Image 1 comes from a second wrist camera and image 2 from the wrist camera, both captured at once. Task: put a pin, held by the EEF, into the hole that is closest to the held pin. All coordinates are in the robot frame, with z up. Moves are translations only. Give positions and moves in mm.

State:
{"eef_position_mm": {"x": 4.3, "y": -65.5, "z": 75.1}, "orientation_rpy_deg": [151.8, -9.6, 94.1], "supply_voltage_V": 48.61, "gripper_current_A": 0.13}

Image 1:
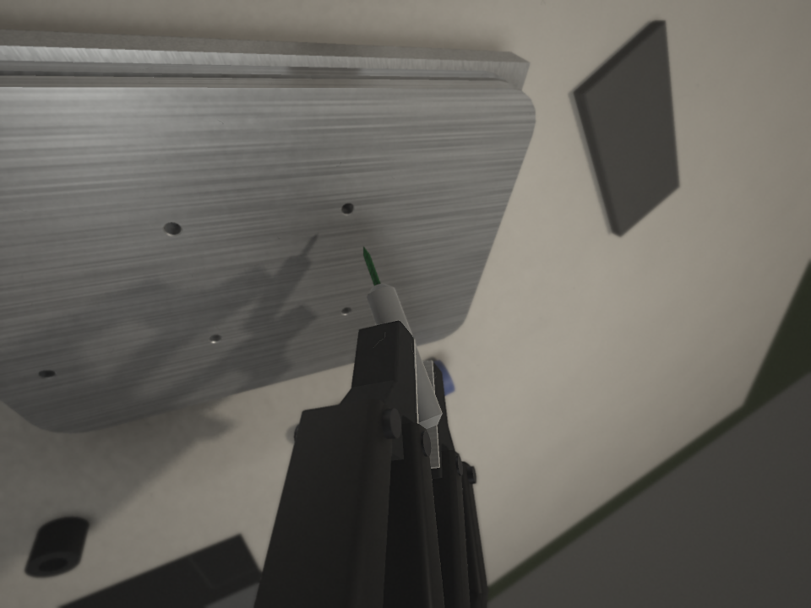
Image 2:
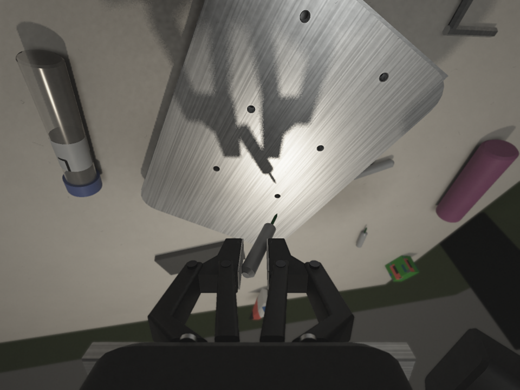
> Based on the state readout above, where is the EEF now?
{"x": 4.3, "y": -65.5, "z": 75.1}
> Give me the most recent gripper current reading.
0.13 A
